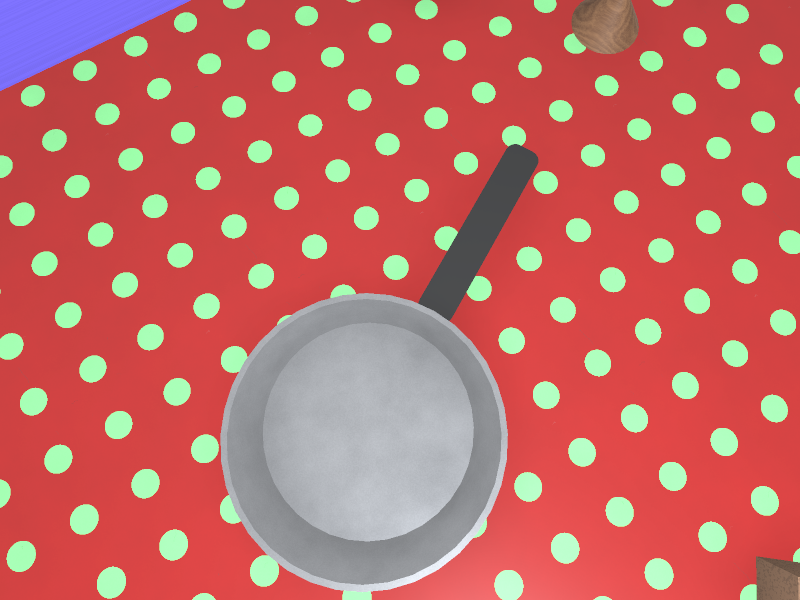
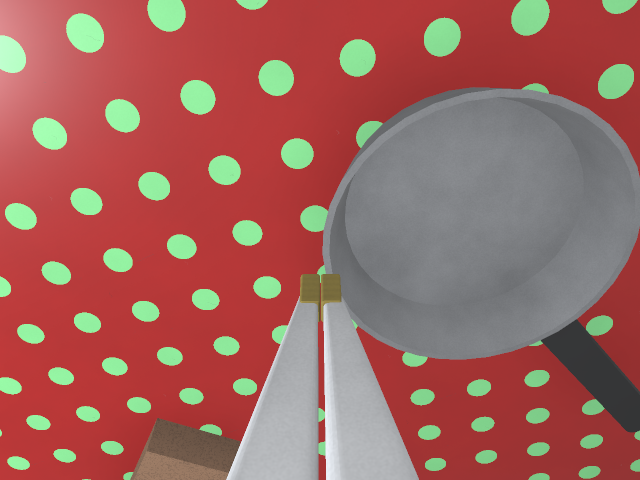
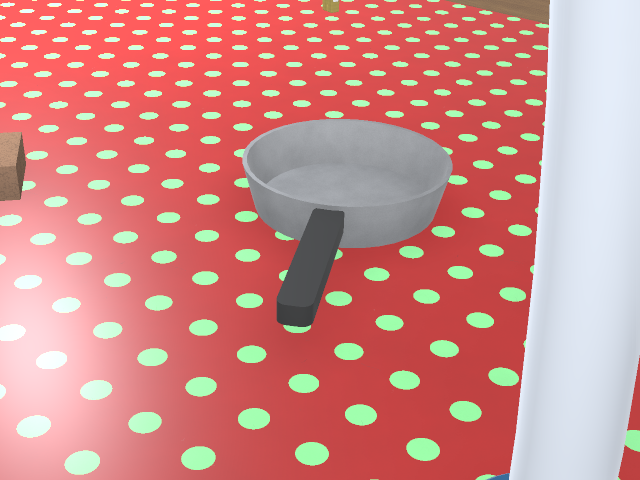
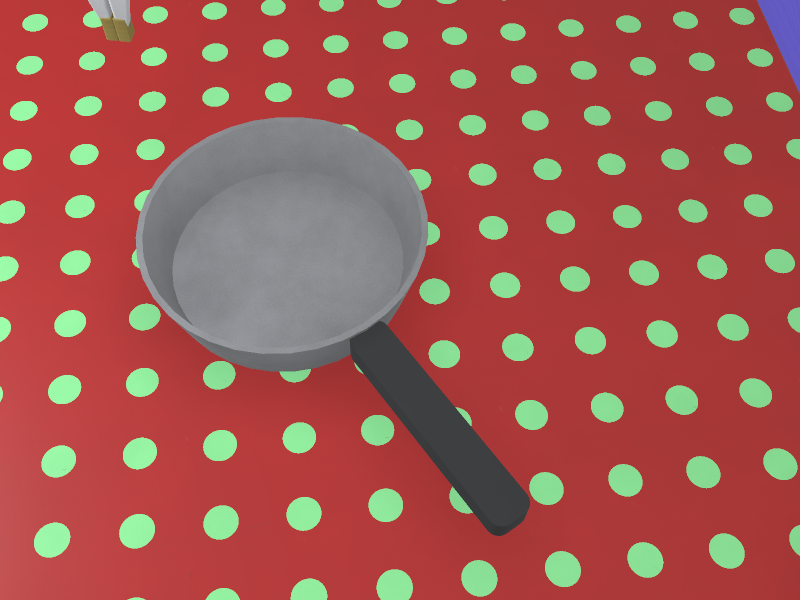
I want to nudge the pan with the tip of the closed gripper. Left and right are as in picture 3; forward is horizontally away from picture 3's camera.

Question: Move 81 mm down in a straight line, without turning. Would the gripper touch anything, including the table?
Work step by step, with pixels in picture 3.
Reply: Path of the gripper's tip: (330, 10) to (327, 106)
Height above the table: 125 mm to 44 mm
Nothing is in the way.
Answer: No.
